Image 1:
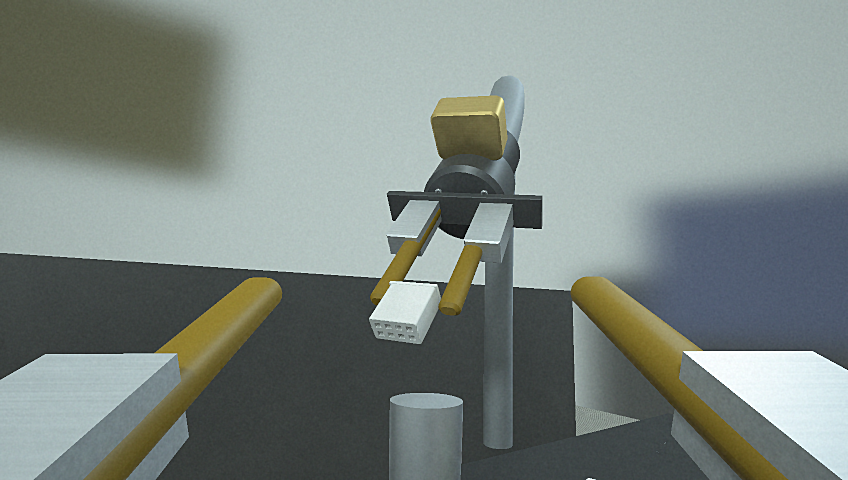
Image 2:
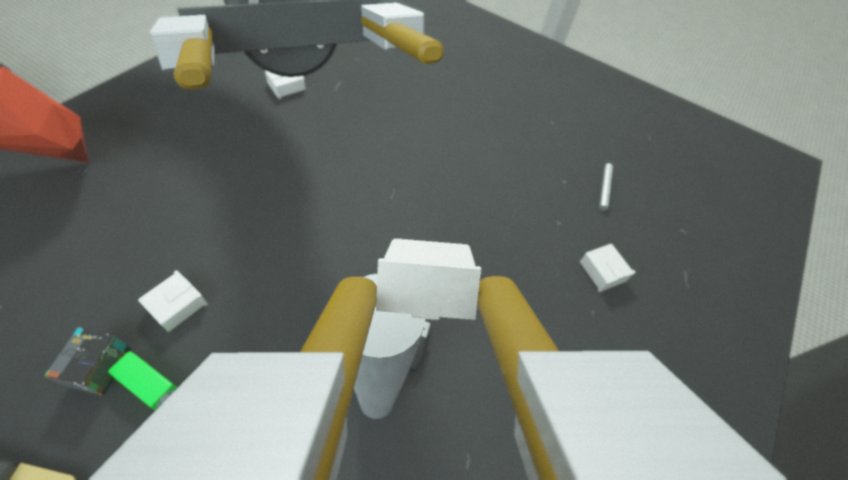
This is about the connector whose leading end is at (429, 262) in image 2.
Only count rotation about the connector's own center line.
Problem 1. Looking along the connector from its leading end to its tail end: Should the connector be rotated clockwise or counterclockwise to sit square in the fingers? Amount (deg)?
Clockwise, 4°

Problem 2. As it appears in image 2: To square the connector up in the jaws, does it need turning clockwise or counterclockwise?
Counterclockwise

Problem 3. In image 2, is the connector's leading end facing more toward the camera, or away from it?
Away

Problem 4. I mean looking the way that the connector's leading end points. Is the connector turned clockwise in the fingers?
Yes
